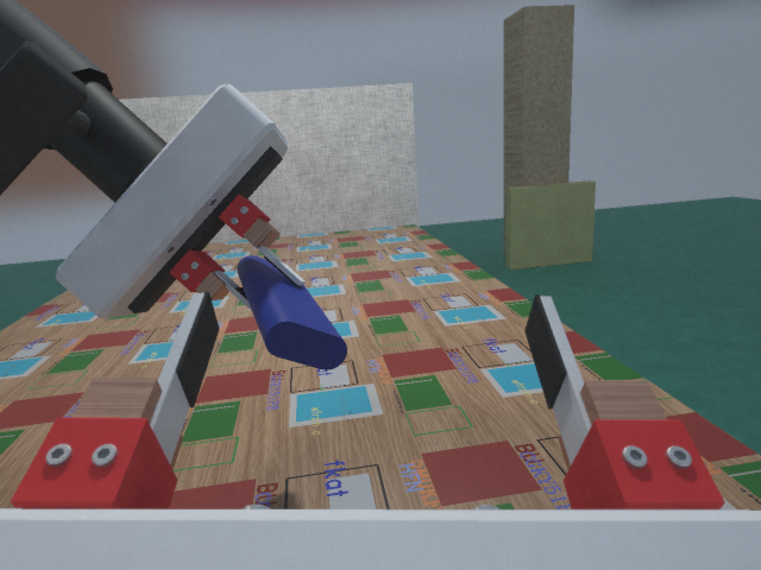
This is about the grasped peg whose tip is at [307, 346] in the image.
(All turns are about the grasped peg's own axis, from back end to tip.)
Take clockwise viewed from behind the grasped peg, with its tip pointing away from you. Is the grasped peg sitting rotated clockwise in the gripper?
Yes
